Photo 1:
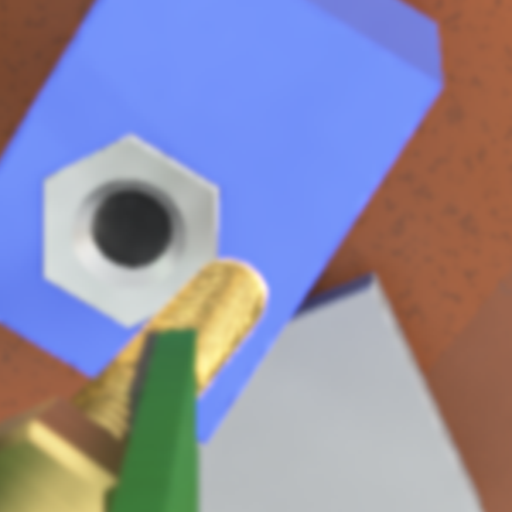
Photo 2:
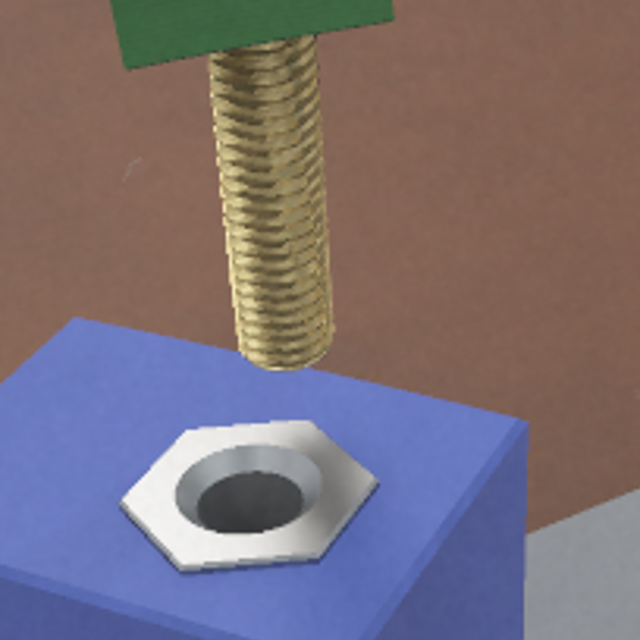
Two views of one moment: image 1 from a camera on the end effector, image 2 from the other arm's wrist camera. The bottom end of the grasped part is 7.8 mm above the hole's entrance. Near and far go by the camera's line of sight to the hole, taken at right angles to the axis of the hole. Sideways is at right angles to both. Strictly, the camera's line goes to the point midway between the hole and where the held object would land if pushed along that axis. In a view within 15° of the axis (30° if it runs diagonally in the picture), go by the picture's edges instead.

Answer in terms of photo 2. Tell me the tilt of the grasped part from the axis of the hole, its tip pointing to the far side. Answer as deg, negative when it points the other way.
10
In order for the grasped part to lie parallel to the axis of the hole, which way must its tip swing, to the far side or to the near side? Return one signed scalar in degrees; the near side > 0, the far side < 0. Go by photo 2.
10
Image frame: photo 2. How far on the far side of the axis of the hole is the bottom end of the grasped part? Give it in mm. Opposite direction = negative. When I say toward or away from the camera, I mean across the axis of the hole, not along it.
13.9
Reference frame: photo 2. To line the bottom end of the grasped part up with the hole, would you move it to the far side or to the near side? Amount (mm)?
near side, 13.9 mm
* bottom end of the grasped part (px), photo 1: [230, 295]
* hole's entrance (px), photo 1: [129, 234]
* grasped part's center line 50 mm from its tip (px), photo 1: [75, 469]
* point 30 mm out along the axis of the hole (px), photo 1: [81, 317]
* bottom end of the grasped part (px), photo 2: [286, 342]
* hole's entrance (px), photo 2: [248, 487]
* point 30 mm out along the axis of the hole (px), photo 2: [219, 222]
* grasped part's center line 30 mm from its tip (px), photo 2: [266, 104]
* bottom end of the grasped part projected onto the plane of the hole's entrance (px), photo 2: [291, 404]
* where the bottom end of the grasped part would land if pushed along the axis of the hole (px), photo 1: [237, 274]
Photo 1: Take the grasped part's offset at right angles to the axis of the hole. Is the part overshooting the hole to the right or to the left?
right
